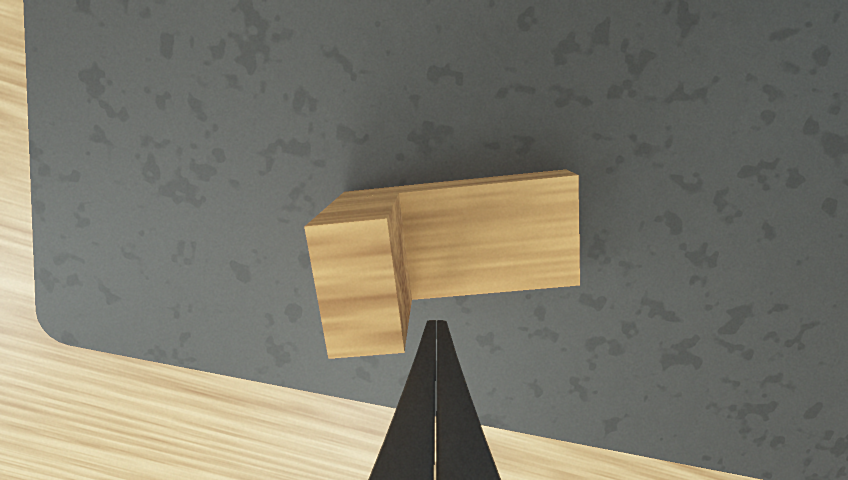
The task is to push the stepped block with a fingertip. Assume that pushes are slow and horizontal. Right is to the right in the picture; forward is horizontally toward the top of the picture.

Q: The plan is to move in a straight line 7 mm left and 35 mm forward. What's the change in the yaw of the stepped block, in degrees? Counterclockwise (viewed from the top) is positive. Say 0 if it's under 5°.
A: 0

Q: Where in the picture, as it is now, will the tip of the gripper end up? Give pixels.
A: (408, 204)

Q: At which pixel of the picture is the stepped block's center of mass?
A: (425, 248)
